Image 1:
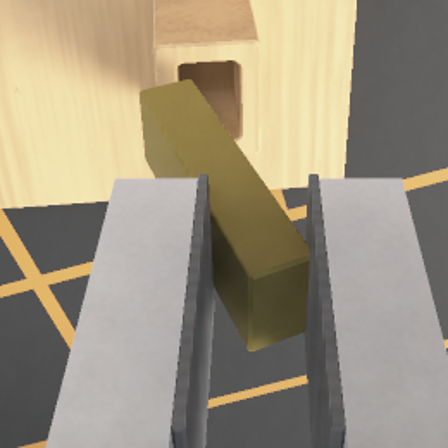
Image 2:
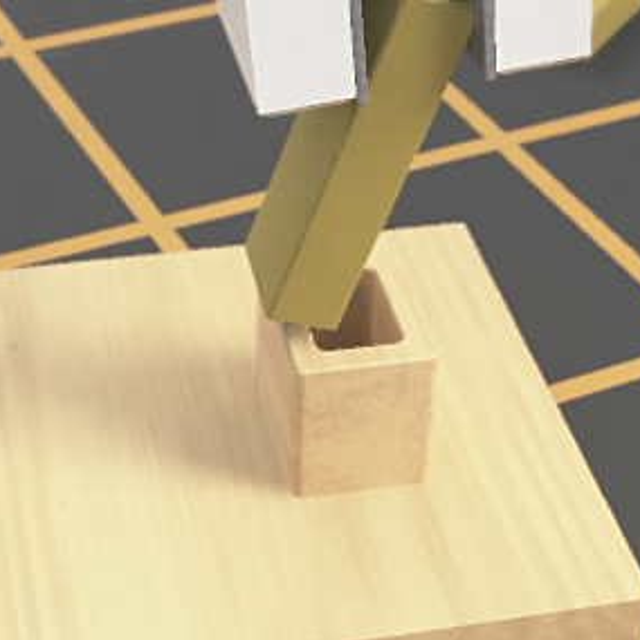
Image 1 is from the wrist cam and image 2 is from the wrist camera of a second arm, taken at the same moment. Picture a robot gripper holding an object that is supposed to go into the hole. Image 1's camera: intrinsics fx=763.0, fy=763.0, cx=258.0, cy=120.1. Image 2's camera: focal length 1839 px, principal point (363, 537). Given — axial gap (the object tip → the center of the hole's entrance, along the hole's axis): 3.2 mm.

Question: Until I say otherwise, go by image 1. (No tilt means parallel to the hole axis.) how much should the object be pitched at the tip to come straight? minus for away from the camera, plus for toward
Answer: -3°

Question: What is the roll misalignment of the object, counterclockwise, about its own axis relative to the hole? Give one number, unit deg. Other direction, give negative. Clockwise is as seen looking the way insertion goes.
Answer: 0
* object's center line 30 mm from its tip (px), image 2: (396, 39)
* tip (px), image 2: (288, 289)
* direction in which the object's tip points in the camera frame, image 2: [-0.36, 0.71, 0.61]

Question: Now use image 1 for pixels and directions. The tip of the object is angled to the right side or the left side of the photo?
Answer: It is angled to the left side.
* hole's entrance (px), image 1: (209, 103)
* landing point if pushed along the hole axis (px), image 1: (167, 107)
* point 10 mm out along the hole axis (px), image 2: (349, 226)
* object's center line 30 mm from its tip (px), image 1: (253, 259)
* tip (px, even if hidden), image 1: (167, 119)
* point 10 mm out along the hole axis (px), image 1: (213, 142)

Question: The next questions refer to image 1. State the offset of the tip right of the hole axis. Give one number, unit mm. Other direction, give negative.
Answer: -6

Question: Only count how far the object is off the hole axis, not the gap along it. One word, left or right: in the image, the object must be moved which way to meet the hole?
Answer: right
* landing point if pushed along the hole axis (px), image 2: (288, 314)

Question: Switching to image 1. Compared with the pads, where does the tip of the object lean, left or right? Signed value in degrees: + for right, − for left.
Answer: -25
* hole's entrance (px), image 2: (346, 306)
